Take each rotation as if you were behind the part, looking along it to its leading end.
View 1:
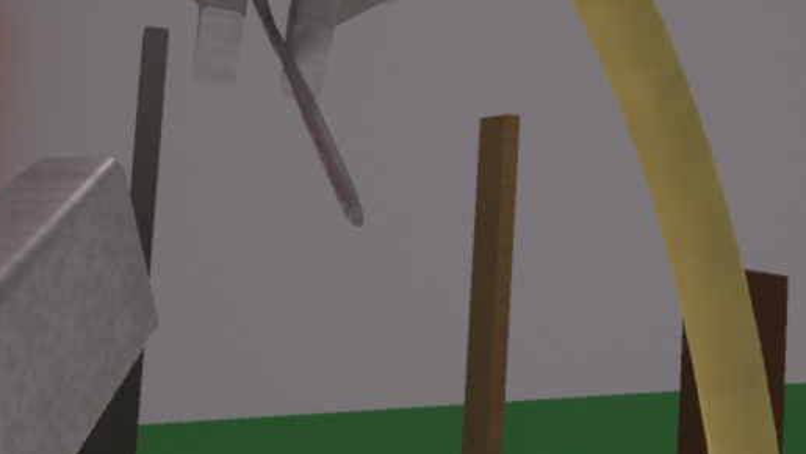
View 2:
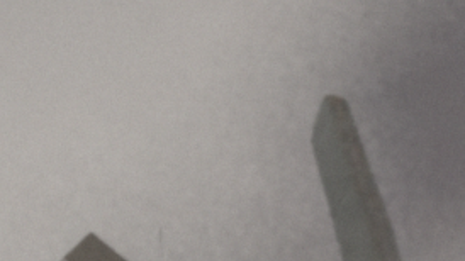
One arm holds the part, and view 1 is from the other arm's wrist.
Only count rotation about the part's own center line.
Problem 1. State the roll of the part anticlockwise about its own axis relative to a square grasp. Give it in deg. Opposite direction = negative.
-24.2
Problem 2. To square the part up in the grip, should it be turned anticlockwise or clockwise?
anticlockwise
